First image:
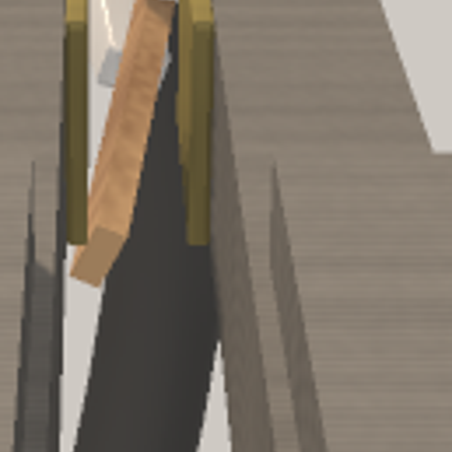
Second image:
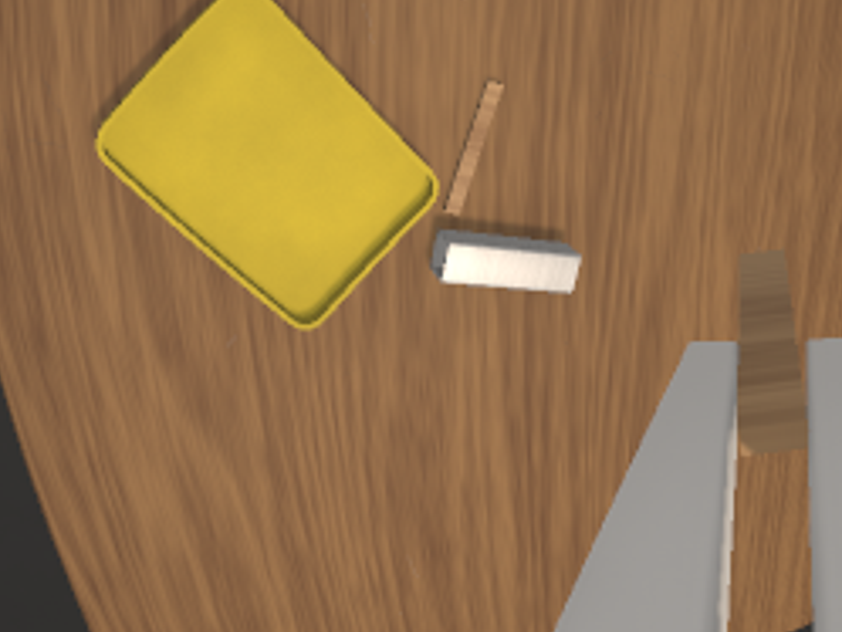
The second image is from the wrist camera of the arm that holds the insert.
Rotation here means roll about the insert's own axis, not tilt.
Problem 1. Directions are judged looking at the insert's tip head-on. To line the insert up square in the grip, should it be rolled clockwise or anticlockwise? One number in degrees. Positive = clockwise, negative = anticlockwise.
-5.4

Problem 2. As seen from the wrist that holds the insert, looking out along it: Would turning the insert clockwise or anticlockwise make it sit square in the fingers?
clockwise
